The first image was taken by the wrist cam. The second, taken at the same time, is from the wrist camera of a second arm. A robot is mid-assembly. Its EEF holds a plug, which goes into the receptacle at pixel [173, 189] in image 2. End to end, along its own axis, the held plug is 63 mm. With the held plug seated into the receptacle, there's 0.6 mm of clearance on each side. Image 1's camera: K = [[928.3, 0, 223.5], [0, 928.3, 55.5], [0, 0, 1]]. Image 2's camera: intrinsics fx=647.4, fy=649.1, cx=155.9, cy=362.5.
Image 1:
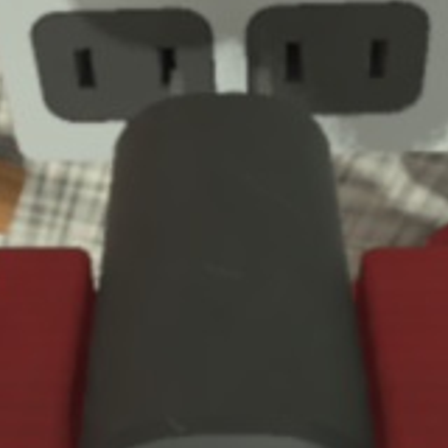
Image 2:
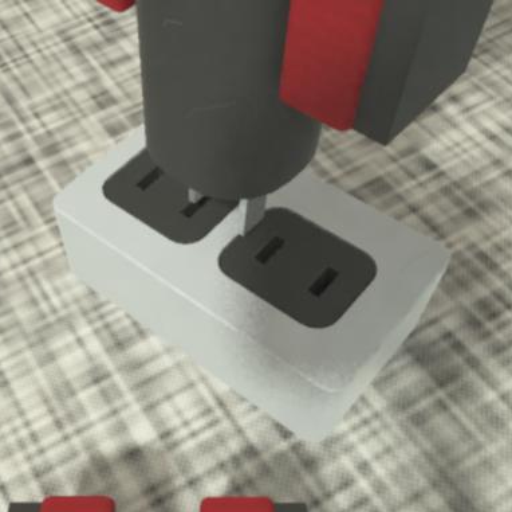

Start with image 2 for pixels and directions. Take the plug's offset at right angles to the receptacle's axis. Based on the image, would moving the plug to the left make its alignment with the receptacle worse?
No

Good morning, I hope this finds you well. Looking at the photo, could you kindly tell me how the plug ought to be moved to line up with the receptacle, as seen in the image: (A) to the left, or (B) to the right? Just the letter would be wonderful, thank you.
A

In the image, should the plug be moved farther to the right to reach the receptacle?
No

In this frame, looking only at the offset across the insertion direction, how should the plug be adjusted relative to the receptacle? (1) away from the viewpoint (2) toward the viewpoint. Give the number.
1

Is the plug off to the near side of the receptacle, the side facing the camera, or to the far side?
near

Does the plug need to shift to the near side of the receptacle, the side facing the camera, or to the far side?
far
